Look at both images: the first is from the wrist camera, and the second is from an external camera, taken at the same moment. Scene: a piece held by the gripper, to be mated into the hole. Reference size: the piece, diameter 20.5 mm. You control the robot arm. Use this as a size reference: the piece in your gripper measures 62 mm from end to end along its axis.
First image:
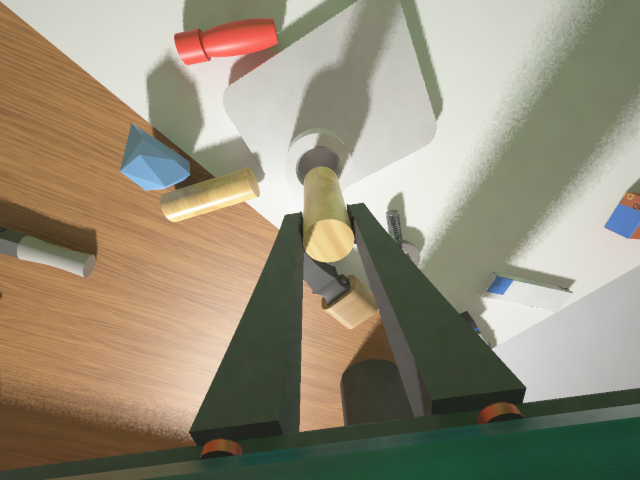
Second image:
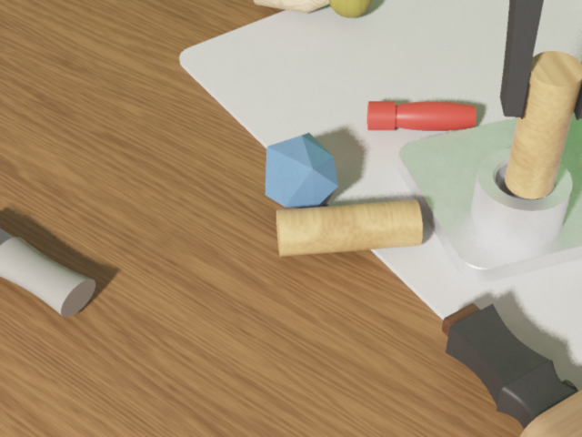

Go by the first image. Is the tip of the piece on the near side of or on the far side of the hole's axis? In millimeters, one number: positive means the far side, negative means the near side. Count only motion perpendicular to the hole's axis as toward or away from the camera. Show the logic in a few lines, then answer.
The first image: tip at (321,183), hole at (318,169)
The second image: tip at (529,180), hole at (524,178)
Let g be the gap along the axis, d the offset away from the first image's camera, and s the offset to the right in the first image
s ≈ 0.2 mm
In the first image it looks 8.1 mm out along the axis: 0.25 g + 0.97 d = 8.1
In the second image it looks -0.7 mm out along the axis: 0.75 g - 0.64 d + 0.17 s = -0.7
Solving: g = 5.0 mm, d = 7.1 mm
So: 7.1
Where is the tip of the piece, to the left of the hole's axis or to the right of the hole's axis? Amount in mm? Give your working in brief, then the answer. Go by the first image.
Tip at (321,183), hole at (318,169)
Gap along the axis ≈ 5.0 mm
Pushed straight in, it lands at (320,181)
Its miss has a component of 0.4 px right
Scale that way ≈ 1.68 px/mm
Offset = 0.4 / 1.68 = 0.2 mm
So: Right, 0.2 mm
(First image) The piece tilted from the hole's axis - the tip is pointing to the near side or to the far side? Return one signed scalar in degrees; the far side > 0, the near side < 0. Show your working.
If it were straight, the piece would be seen about 17° from end-on
It's seen about 22° from end-on
Its back end leans 22 - 17 = 5° to the far side, so its tip points to the near side
So: -5
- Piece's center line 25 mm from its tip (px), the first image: (323,202)
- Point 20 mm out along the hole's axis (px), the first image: (320,179)
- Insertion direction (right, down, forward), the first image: [-0.04, -0.48, 0.88]
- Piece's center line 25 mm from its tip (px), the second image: (539,138)
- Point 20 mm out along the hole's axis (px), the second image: (532,142)
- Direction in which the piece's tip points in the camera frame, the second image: [0.02, 0.66, 0.75]
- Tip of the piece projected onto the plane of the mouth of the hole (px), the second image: (527,189)
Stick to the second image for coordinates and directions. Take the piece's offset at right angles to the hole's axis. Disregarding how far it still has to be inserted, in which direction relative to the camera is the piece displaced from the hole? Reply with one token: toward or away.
toward
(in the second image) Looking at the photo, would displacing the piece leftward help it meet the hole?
Yes
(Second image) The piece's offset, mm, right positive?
2.1 mm
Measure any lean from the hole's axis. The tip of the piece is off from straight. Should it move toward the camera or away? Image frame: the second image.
toward
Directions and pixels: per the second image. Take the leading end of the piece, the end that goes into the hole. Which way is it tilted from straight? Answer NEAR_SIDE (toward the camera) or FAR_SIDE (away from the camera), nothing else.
FAR_SIDE
